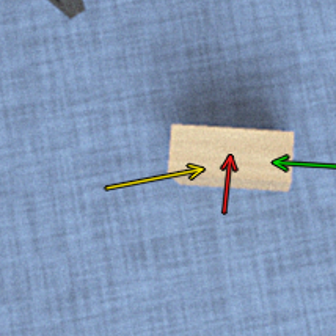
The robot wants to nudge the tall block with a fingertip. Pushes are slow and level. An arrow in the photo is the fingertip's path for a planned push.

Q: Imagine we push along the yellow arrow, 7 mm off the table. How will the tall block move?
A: It slides along with almost no turn.
